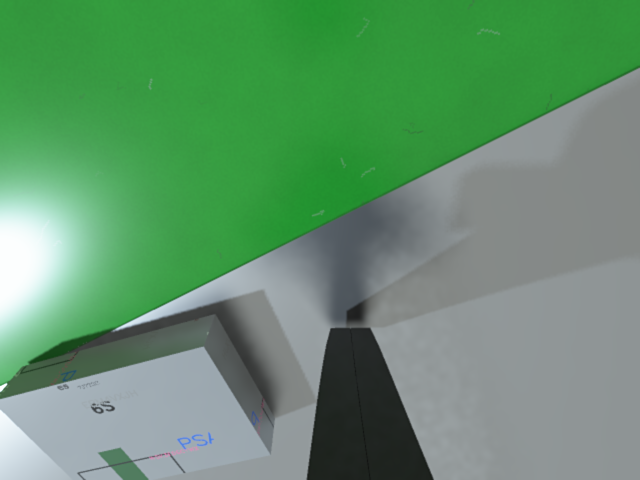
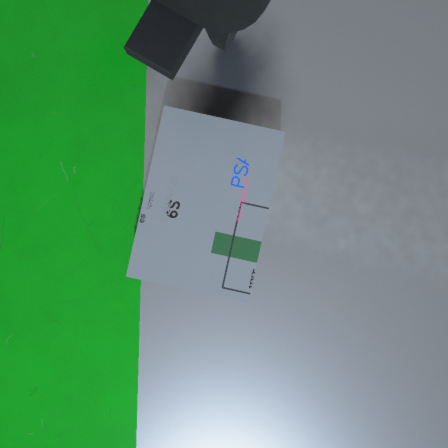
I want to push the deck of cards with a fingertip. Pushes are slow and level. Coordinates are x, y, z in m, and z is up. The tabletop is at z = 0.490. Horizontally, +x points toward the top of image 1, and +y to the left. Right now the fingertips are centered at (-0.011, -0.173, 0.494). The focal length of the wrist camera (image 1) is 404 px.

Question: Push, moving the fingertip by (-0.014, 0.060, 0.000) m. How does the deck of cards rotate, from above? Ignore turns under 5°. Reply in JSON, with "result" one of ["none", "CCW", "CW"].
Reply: {"result": "CCW"}
